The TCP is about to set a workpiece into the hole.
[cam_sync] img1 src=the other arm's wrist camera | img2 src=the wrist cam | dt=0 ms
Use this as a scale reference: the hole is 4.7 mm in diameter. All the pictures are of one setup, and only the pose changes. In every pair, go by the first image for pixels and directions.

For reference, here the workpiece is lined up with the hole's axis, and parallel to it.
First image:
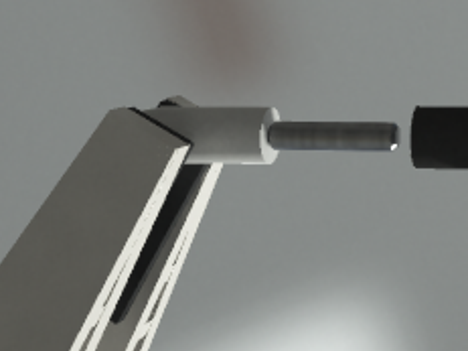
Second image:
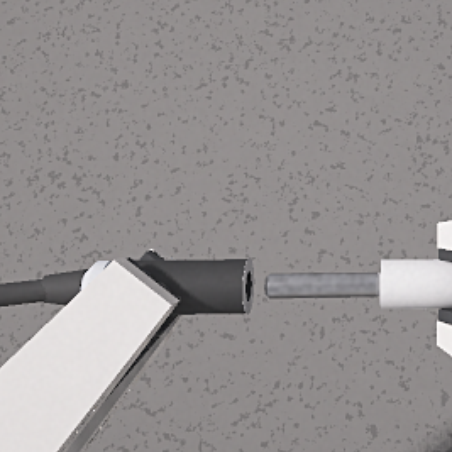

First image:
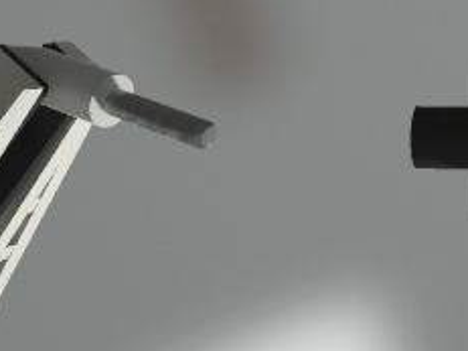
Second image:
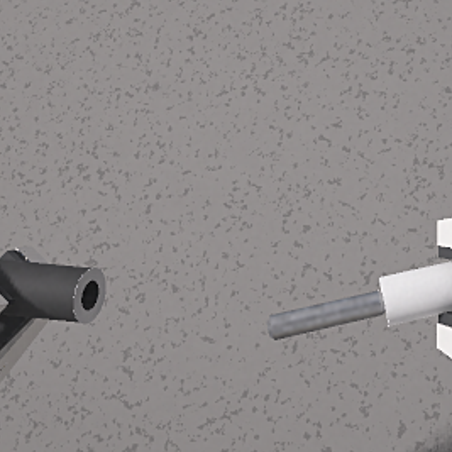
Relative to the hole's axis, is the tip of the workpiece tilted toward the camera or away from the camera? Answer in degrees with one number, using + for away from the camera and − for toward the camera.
-15

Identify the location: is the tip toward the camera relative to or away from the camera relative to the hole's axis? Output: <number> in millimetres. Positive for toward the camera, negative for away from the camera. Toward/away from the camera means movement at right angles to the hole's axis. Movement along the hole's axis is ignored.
2.4
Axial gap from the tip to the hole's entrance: 28.6 mm

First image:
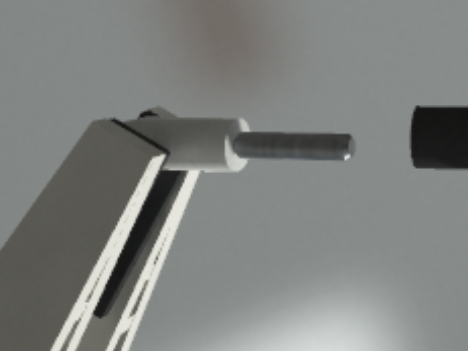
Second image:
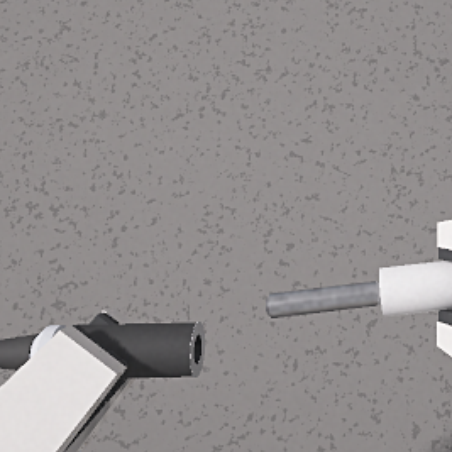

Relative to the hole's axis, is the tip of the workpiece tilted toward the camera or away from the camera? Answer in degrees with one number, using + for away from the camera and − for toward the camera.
-6

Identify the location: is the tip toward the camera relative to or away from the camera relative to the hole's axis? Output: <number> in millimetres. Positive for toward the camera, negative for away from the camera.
-7.5
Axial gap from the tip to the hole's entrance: 11.3 mm

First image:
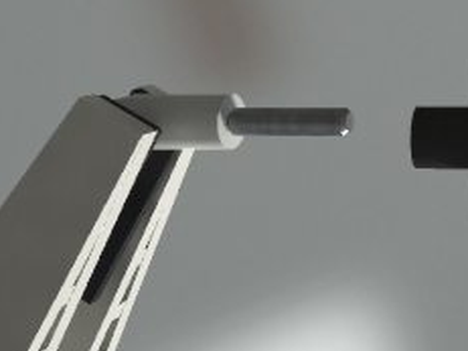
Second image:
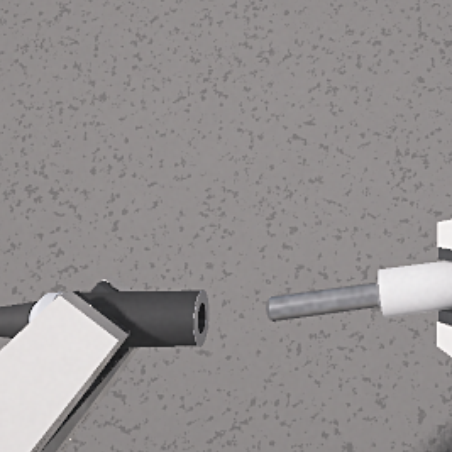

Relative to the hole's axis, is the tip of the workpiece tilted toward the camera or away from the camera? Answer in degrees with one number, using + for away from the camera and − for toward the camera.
-7

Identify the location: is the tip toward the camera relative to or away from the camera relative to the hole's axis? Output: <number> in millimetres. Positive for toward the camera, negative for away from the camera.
-0.6
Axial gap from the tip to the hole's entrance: 9.7 mm

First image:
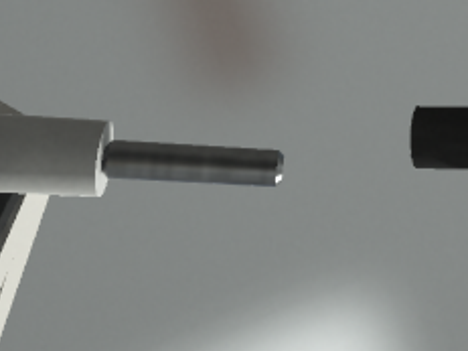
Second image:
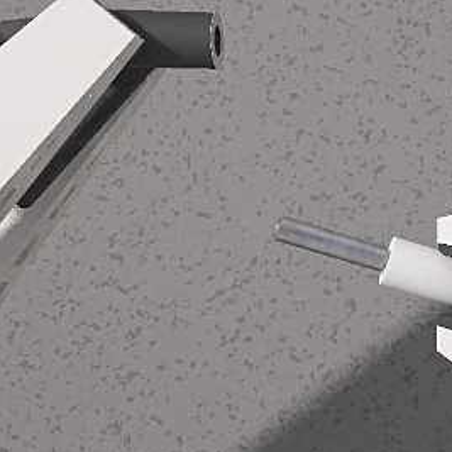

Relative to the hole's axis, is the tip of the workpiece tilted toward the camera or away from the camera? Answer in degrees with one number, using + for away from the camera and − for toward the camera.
19

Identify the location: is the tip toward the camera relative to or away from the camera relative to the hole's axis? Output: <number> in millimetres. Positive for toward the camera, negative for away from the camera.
28.0
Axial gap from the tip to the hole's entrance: 8.6 mm

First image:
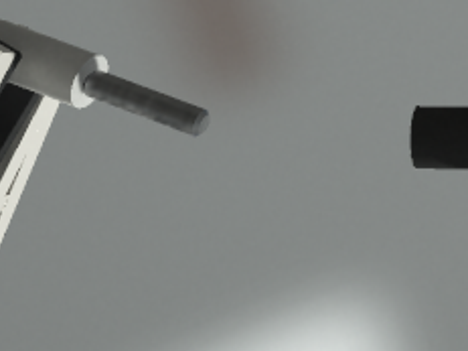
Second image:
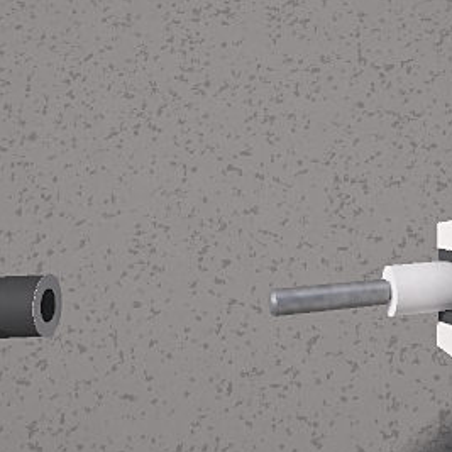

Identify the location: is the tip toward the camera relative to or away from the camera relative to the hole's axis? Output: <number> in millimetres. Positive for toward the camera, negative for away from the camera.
1.3
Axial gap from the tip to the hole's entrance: 29.8 mm
